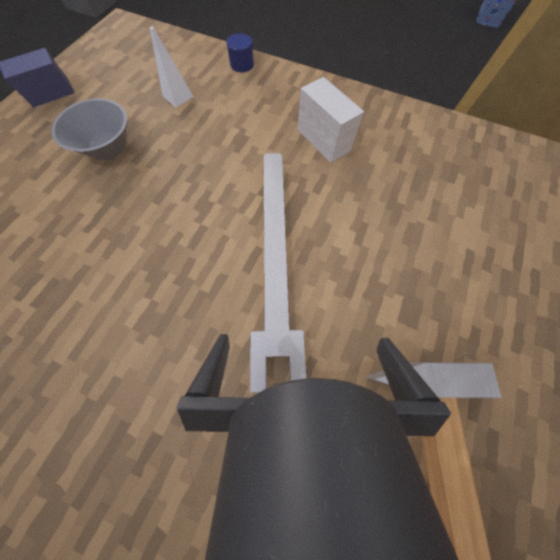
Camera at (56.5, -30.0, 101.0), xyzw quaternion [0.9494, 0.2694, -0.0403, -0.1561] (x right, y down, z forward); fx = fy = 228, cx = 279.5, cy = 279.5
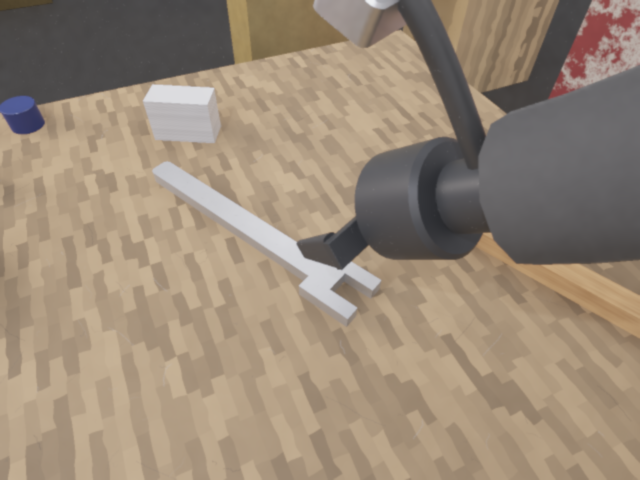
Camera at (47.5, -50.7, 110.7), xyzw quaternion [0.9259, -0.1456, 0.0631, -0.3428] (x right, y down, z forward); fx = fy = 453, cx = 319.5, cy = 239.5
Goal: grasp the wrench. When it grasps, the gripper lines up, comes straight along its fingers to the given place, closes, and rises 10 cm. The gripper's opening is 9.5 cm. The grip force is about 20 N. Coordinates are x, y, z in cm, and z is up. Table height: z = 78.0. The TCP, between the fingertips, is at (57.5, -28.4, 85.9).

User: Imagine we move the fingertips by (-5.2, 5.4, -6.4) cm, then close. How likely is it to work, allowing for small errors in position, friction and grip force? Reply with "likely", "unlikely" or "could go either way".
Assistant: could go either way
